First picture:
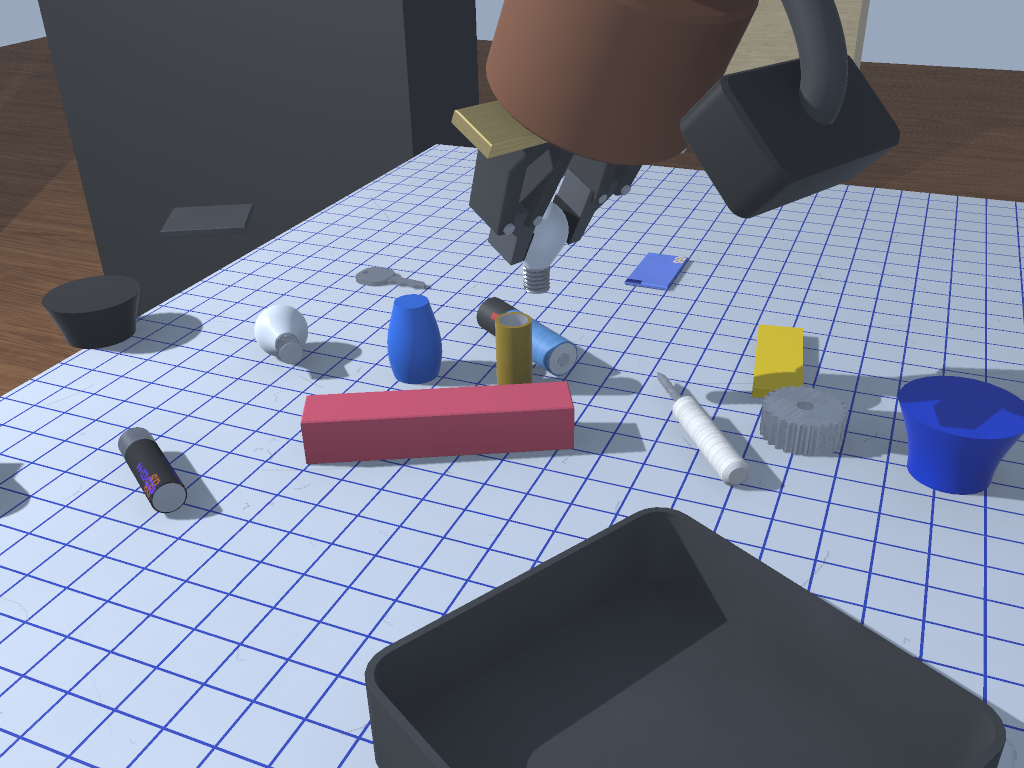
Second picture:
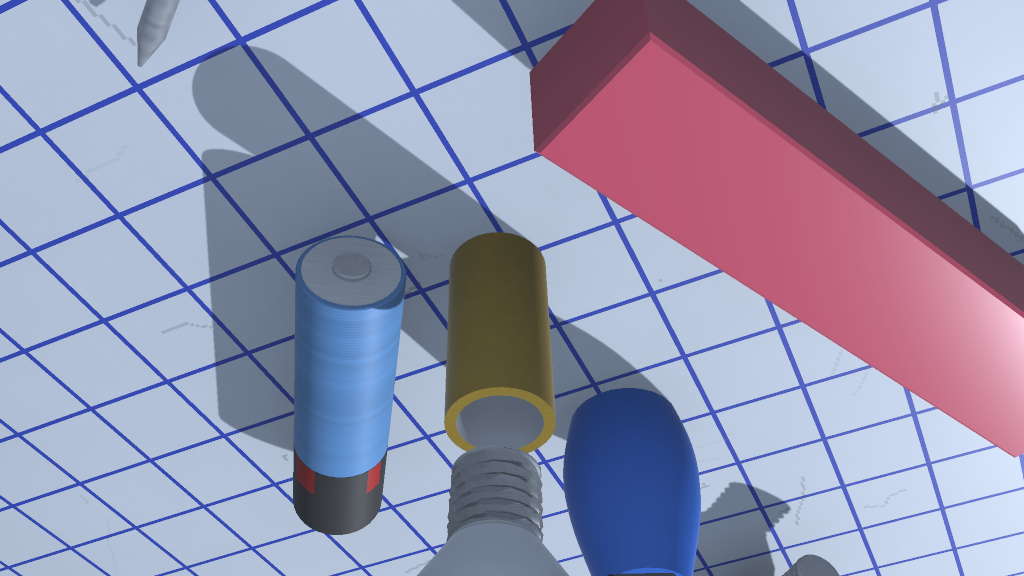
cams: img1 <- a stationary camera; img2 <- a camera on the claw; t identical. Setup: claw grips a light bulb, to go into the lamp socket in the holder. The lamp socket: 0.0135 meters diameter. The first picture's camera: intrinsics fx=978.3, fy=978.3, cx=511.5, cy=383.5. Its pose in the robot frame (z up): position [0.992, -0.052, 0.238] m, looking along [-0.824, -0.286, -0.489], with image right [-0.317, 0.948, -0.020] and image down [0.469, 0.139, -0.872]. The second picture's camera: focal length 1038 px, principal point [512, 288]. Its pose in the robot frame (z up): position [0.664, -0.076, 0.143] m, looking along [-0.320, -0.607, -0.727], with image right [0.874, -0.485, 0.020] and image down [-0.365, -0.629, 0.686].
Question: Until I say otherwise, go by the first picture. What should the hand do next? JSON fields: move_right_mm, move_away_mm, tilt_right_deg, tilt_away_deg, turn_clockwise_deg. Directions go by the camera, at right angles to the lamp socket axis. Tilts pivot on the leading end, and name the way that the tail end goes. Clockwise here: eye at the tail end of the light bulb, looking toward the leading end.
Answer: {"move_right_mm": -10.7, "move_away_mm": 10.7, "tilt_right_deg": -1, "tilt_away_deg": -1, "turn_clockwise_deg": 0}
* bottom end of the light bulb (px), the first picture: [536, 289]
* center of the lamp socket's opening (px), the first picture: [513, 319]
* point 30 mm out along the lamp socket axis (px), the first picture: [512, 259]
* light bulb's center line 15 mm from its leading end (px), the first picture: [537, 257]
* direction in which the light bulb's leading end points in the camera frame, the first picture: [0.00, 0.88, 0.47]
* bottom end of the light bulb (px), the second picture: [496, 470]
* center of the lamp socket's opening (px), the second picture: [500, 424]
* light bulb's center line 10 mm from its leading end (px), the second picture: [494, 537]
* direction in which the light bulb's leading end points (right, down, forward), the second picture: [0.01, -0.69, 0.73]
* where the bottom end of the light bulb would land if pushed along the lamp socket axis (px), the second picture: [495, 357]
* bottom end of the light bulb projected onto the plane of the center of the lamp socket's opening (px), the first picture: [536, 329]

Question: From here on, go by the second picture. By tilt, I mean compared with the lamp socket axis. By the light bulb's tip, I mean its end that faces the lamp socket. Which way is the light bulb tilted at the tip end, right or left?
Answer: Right

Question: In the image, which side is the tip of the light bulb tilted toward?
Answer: Right
